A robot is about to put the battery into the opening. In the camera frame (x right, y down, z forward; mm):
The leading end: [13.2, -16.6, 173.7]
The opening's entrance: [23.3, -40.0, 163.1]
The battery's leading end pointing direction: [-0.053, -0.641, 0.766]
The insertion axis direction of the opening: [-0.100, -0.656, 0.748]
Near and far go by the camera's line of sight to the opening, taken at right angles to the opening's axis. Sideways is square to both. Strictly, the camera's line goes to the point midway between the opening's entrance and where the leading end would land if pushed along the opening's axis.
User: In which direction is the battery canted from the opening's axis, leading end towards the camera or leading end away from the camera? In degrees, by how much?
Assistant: away, 2°

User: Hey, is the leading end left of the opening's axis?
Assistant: yes

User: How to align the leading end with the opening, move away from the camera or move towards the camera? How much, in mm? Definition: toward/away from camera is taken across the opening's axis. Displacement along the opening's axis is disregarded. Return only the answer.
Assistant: towards, 19.4 mm

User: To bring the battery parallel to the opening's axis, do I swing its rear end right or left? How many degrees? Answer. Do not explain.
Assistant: right, 2°
